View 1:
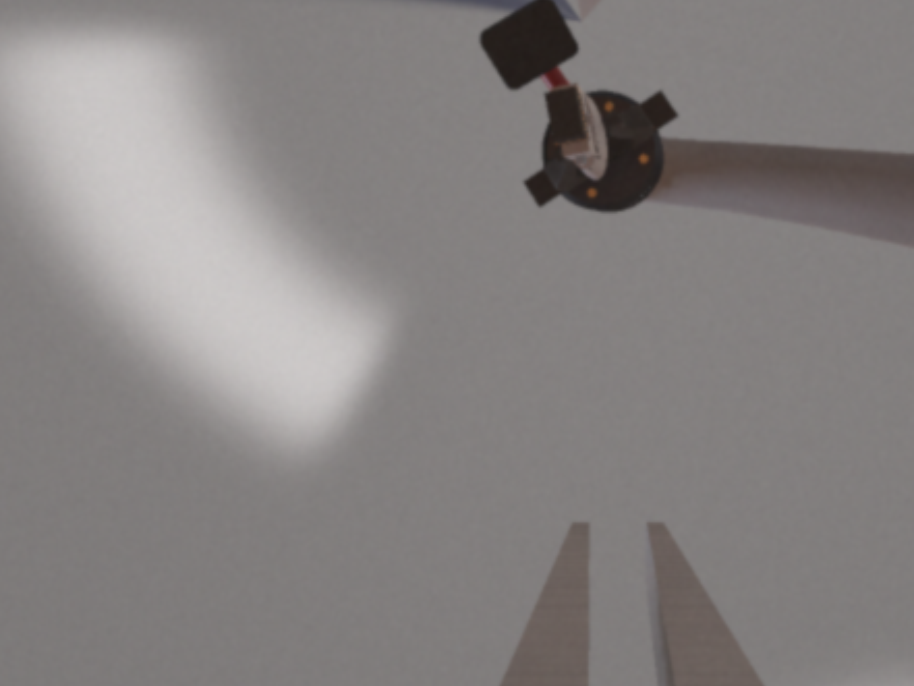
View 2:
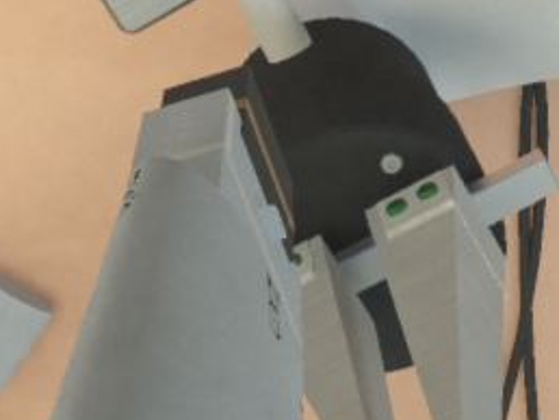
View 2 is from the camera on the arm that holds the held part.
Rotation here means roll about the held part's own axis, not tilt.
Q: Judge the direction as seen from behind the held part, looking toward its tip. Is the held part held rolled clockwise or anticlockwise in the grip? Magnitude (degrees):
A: Anticlockwise, 22°
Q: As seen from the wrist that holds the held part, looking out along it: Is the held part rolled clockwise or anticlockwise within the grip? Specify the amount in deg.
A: Anticlockwise, 22°
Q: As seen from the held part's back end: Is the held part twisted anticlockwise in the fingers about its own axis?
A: Yes
